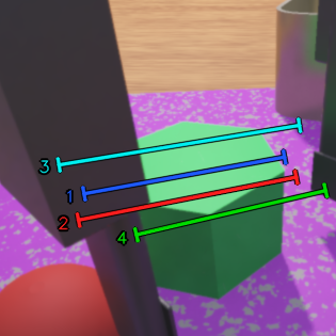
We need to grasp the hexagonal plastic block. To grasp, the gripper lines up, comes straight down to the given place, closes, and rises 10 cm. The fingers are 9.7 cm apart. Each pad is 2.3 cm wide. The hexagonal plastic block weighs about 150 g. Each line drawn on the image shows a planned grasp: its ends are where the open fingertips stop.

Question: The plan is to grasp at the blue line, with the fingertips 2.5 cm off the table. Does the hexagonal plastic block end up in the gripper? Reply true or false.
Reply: true
